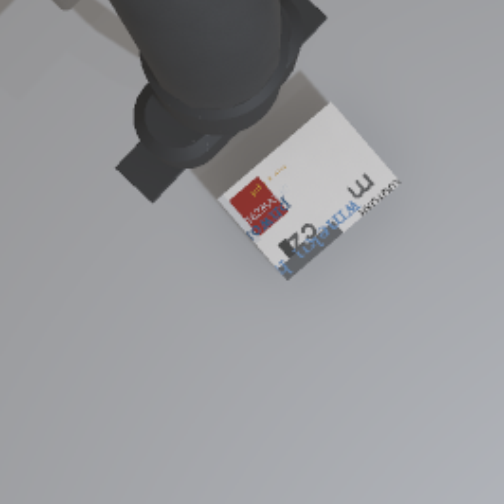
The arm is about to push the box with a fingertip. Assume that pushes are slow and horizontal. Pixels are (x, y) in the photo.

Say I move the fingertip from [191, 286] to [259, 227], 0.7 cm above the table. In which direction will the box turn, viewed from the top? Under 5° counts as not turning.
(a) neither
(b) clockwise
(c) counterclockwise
a
